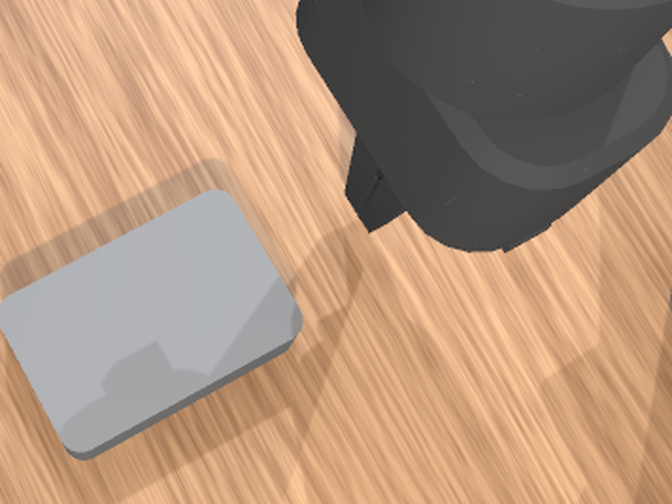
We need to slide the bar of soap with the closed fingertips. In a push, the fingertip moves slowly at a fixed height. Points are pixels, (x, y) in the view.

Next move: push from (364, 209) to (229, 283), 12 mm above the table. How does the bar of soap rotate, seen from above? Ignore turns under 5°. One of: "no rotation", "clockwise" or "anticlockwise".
no rotation
